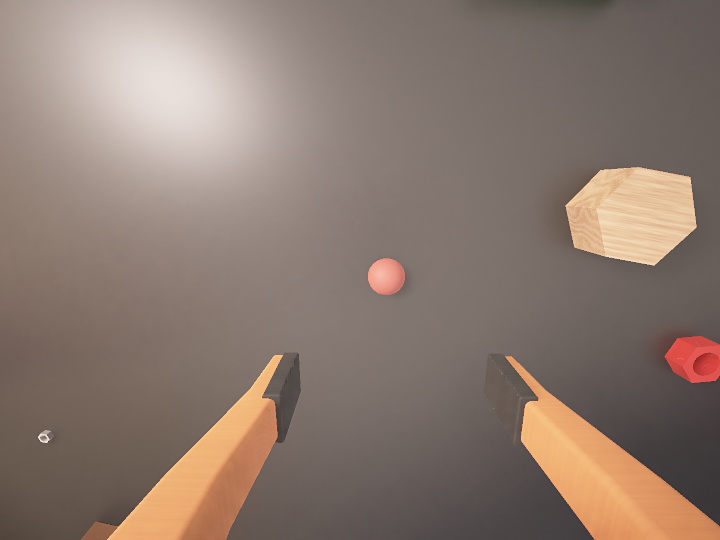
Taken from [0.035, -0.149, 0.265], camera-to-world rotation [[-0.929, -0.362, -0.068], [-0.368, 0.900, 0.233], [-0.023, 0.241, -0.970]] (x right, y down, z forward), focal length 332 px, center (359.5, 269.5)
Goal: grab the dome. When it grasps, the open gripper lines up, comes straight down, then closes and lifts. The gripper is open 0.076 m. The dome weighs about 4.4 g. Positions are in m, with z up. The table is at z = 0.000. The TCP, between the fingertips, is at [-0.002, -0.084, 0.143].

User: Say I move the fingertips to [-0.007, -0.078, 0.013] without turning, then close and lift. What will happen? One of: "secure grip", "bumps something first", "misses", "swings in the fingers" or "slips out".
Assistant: slips out

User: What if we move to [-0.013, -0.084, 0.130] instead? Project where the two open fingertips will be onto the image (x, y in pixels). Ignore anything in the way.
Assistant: [327, 364] and [497, 366]

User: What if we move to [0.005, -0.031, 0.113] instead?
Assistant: [265, 419] and [407, 420]

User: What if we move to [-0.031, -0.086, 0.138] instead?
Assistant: [366, 386] and [545, 387]

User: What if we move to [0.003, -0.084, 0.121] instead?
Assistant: [299, 343] and [459, 344]

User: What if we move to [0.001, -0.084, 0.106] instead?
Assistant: [308, 331] and [455, 332]

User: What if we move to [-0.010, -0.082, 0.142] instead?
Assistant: [316, 381] and [499, 383]

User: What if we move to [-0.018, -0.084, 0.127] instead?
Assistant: [339, 365] and [505, 366]
